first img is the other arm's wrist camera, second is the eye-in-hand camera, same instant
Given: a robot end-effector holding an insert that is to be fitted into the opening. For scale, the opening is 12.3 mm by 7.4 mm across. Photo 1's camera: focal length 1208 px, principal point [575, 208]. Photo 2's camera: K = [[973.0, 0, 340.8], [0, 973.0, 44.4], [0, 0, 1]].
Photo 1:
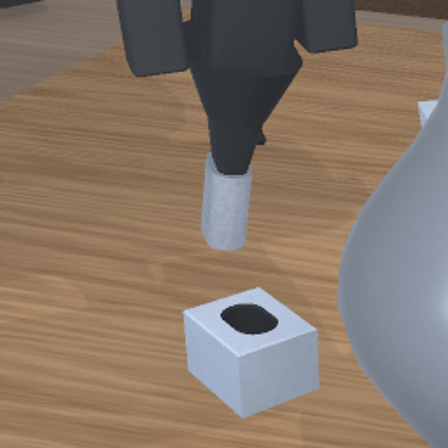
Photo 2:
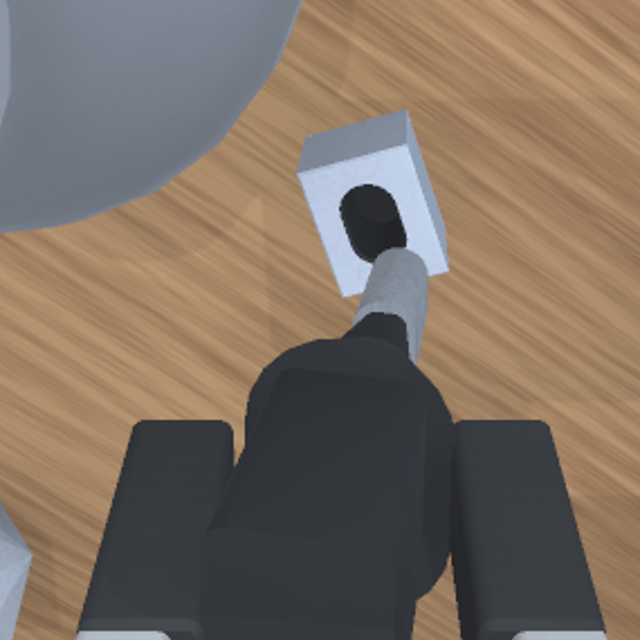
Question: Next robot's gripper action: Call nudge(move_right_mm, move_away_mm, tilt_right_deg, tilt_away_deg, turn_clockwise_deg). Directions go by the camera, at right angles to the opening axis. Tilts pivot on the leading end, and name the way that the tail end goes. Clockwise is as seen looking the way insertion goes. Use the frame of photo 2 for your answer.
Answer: nudge(-3.9, 1.4, 7, 5, -18)
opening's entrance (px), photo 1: [249, 318]
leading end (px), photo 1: [222, 235]
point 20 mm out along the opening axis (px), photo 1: [243, 224]
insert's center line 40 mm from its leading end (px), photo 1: [241, 28]
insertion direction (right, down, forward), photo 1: [-0.05, 0.91, 0.40]
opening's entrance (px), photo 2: [373, 224]
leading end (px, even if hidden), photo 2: [400, 289]
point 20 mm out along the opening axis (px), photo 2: [368, 302]
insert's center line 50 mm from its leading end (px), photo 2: [317, 590]
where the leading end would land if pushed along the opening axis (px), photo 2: [400, 217]
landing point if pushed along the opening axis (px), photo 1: [229, 325]
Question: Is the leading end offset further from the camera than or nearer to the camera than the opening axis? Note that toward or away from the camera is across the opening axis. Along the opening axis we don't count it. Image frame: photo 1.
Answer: nearer
